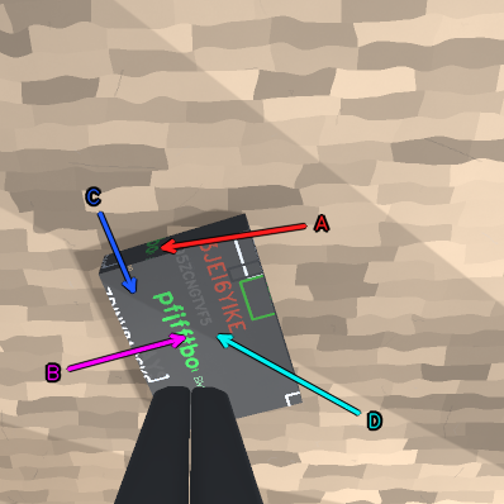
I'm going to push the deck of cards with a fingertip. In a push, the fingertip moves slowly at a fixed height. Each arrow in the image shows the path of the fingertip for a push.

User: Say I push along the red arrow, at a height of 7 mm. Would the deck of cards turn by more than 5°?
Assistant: Yes.

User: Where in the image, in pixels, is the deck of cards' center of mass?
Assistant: [205, 330]

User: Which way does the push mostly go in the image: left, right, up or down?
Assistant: left

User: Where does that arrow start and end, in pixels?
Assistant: From [304, 226] to [163, 247]
